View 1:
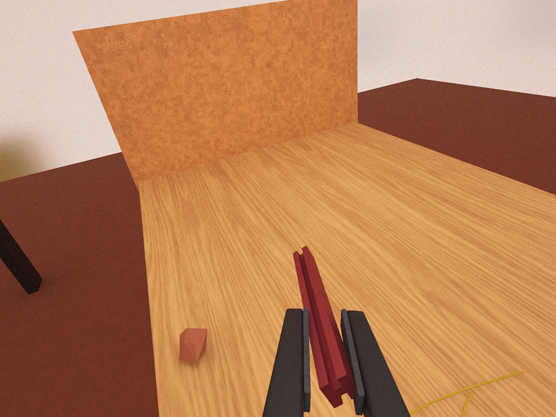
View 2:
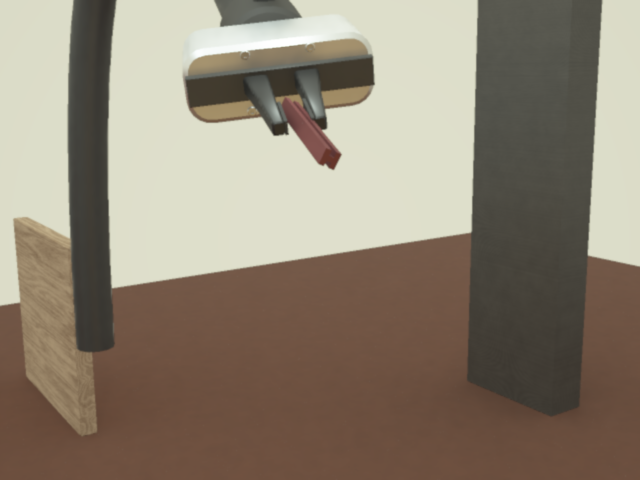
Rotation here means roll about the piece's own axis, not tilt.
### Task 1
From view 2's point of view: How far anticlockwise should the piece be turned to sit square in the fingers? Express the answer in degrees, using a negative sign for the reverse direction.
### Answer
31

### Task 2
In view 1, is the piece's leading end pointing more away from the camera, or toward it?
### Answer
away

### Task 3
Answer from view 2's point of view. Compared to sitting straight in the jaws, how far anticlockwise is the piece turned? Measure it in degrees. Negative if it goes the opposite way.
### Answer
-31

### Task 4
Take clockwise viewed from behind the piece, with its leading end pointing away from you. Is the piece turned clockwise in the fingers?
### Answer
no
